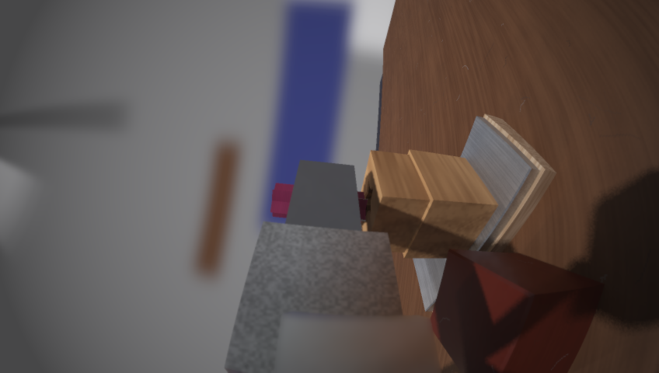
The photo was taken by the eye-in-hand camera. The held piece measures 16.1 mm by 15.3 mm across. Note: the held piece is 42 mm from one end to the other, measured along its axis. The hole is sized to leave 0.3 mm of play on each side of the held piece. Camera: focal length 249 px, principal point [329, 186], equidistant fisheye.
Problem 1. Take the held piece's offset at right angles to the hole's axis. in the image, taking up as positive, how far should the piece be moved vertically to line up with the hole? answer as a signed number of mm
+4.6 mm
